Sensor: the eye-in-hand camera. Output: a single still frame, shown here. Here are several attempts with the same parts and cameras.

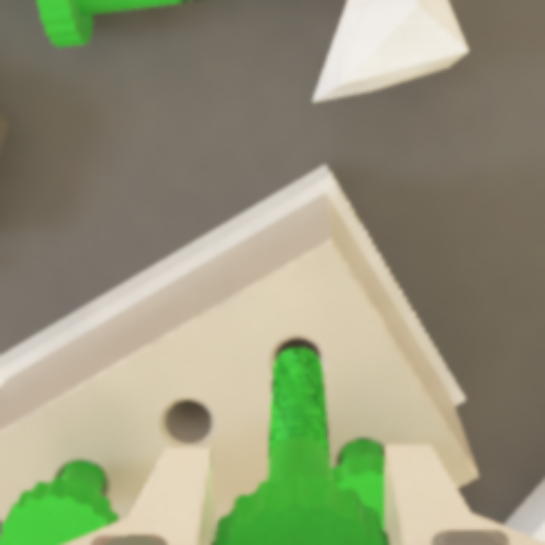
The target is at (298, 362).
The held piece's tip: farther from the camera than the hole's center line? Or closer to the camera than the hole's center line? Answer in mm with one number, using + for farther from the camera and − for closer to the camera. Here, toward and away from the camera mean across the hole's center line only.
-9.3

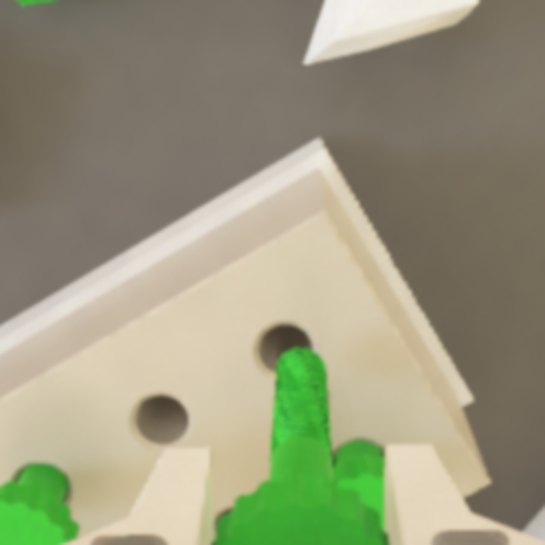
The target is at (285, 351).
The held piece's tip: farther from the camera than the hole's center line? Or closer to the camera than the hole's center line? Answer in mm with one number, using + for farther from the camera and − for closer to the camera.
+0.8

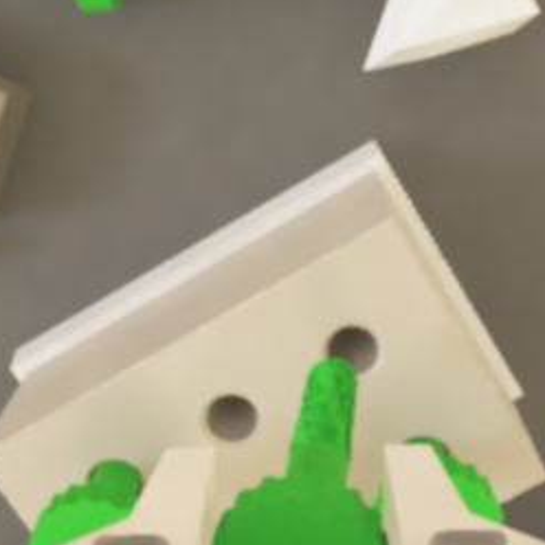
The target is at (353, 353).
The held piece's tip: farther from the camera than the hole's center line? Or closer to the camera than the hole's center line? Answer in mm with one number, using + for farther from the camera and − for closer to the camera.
-0.5

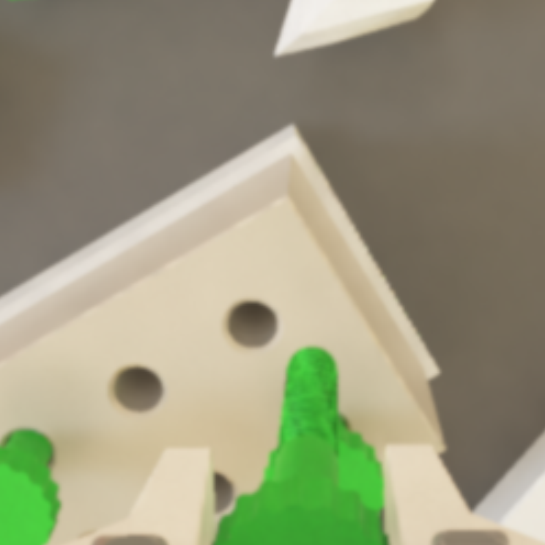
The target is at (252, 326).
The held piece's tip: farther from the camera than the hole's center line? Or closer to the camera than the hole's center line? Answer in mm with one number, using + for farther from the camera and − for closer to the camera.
-0.8

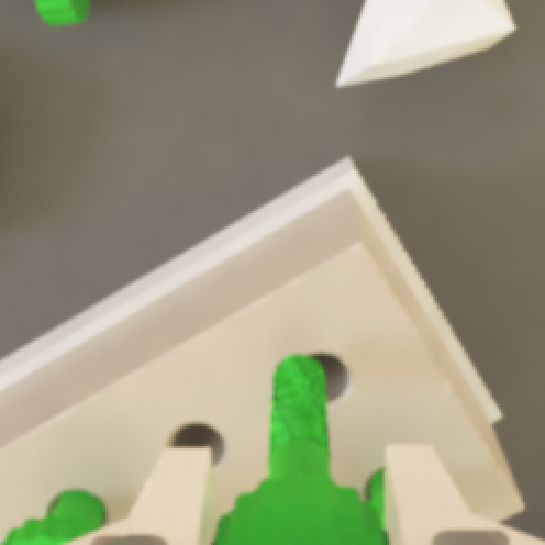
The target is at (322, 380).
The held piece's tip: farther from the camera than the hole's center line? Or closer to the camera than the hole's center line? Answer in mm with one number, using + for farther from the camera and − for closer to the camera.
-2.9

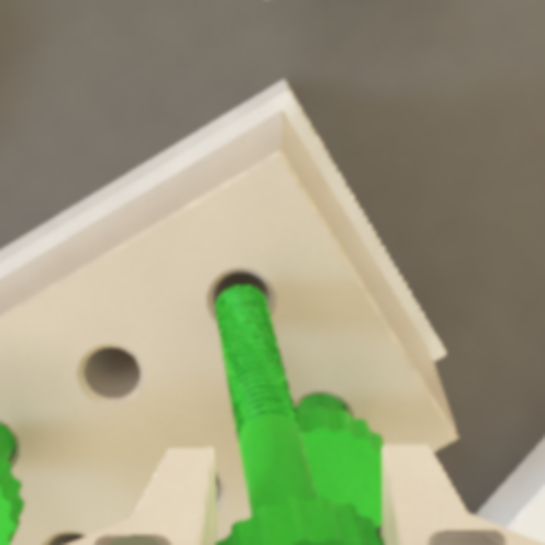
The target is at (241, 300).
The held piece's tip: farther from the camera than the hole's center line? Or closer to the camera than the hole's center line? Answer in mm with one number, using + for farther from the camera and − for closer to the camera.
+0.3

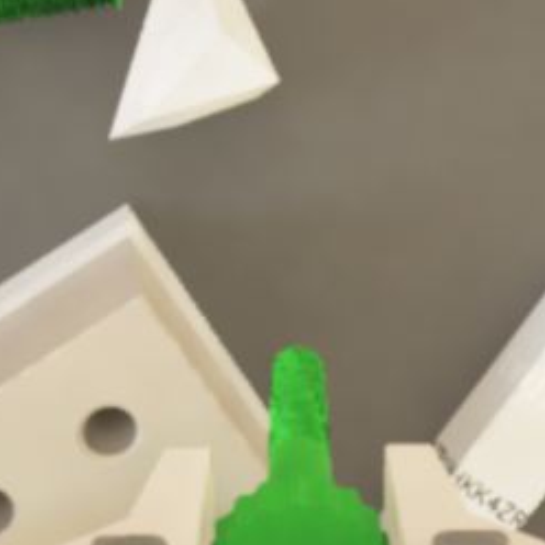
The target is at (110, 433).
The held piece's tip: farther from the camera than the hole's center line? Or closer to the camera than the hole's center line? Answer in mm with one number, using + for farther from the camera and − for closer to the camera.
-5.6
